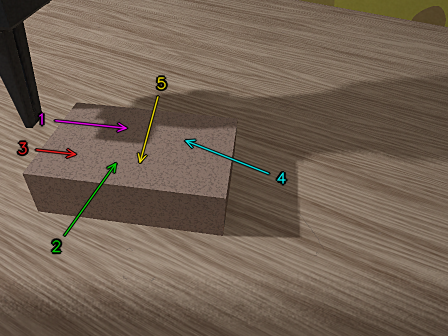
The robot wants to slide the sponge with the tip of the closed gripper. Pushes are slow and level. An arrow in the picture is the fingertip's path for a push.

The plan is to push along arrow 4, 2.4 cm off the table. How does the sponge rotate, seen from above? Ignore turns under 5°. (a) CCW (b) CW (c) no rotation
a

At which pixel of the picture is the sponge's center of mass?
(142, 162)
